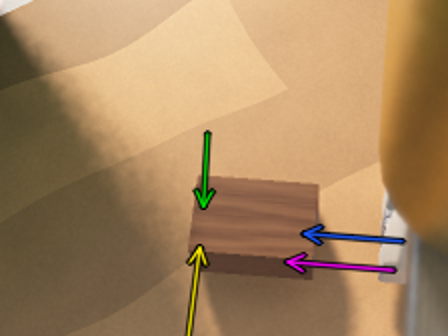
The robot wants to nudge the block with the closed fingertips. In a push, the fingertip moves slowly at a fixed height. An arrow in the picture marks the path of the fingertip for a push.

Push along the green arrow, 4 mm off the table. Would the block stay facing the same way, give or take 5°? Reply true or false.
false
